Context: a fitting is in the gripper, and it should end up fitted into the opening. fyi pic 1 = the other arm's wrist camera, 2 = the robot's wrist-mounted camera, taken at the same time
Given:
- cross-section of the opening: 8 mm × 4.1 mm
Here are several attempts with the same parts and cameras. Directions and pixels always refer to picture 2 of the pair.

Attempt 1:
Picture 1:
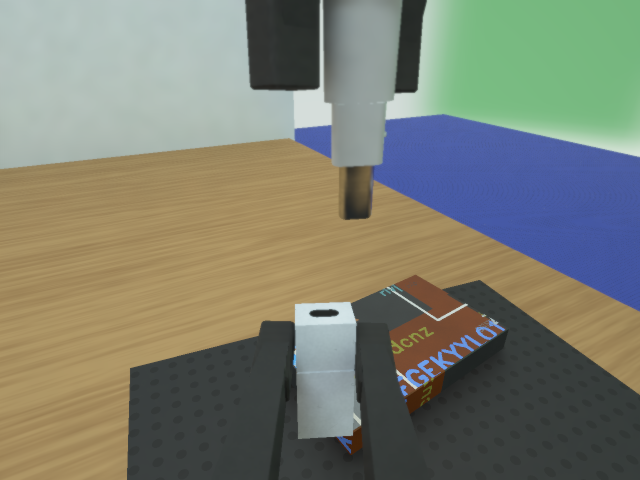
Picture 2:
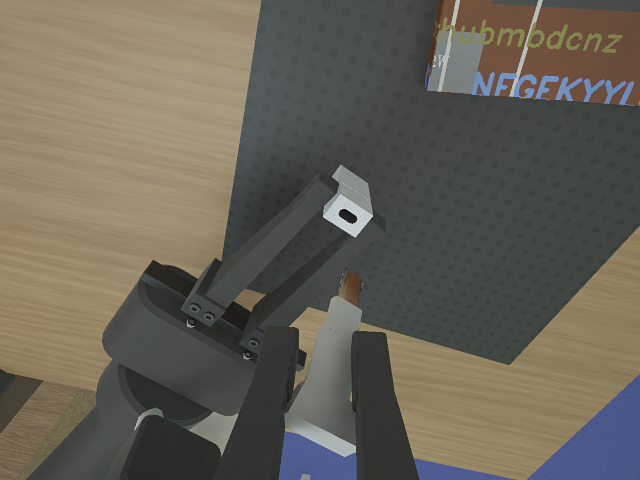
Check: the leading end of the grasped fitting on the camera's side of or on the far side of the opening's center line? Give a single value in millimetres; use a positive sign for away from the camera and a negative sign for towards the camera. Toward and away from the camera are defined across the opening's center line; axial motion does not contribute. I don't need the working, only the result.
9

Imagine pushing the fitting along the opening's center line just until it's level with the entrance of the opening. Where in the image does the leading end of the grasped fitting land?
x=351, y=237

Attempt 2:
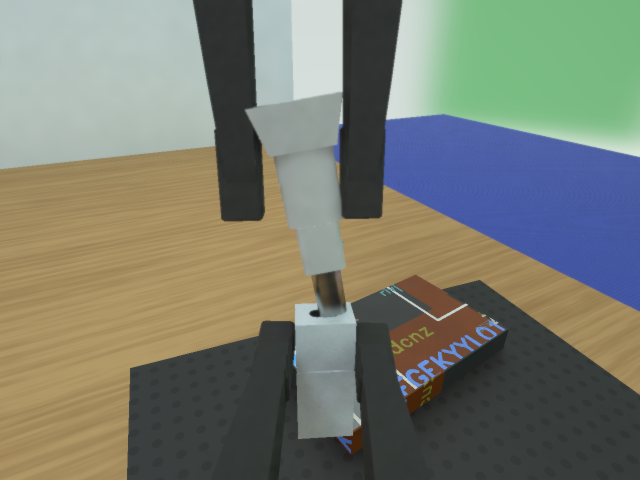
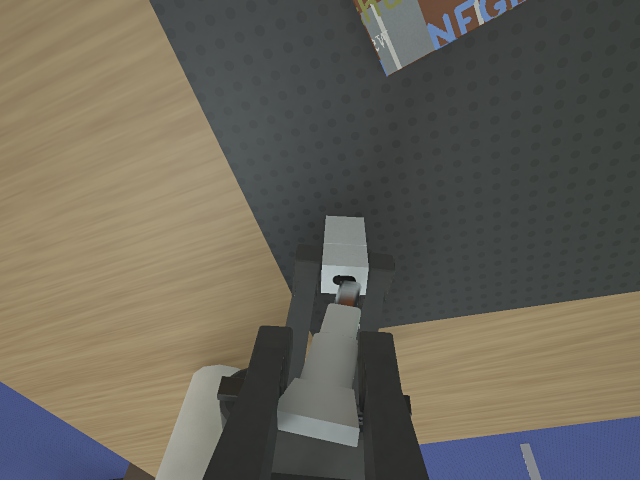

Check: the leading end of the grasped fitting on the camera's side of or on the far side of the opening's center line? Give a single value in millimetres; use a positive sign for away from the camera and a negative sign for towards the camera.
1

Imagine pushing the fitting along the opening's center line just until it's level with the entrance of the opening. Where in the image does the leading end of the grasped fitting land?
x=350, y=283

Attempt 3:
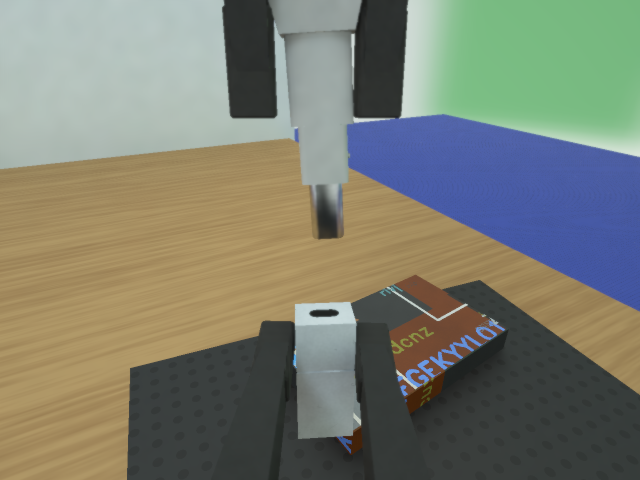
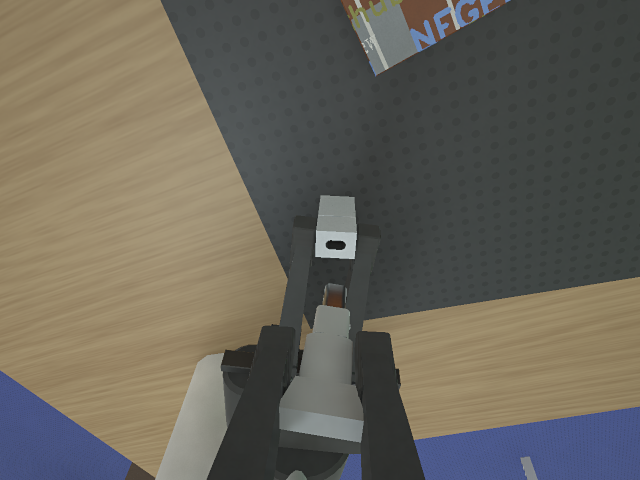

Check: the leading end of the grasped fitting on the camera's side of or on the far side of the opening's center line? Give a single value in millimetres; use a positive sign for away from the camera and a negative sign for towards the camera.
4

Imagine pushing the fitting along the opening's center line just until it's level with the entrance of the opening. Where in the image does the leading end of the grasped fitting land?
x=336, y=254

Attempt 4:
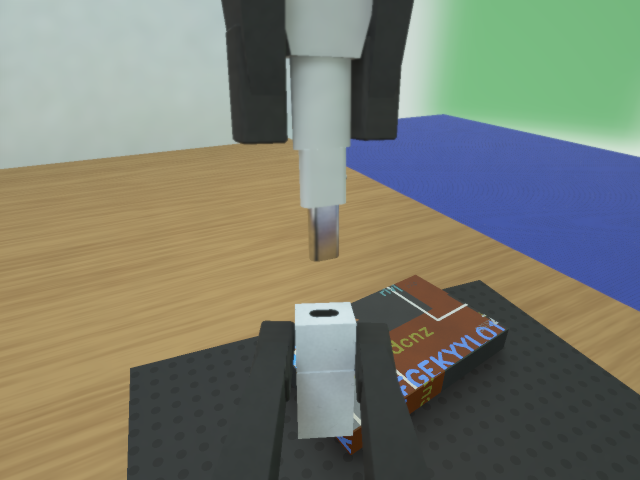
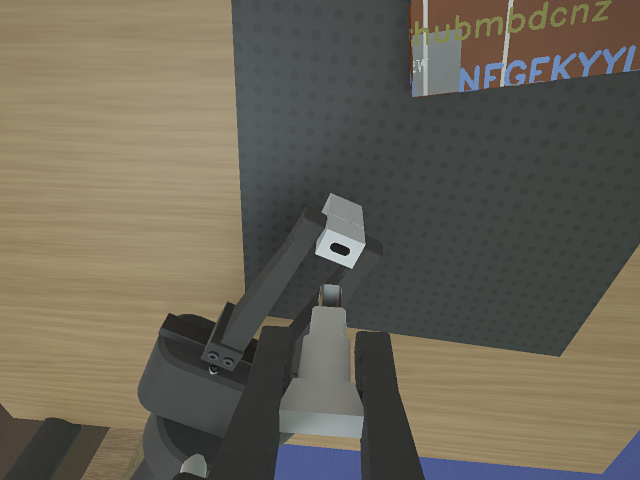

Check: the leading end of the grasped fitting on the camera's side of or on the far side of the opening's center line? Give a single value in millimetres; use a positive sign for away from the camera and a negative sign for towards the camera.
5

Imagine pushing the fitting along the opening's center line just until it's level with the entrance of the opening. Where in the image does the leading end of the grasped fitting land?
x=332, y=261

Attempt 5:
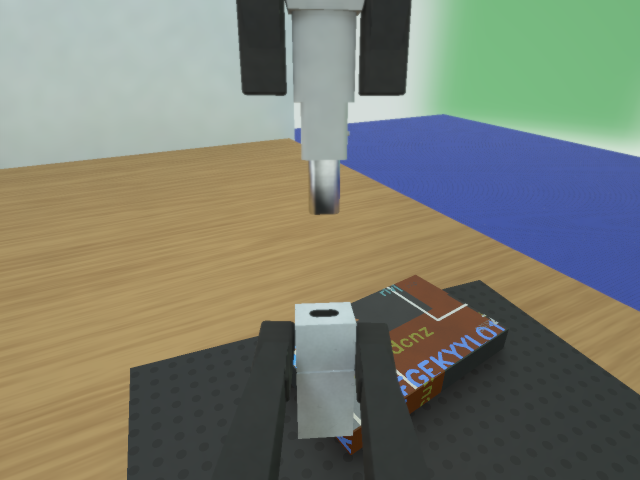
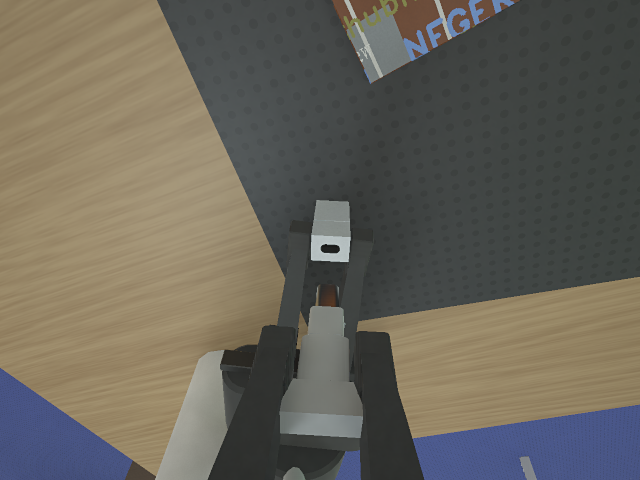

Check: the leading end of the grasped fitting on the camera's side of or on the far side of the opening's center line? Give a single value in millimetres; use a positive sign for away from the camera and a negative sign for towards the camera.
0

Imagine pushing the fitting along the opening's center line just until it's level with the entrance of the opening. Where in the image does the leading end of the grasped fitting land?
x=330, y=248
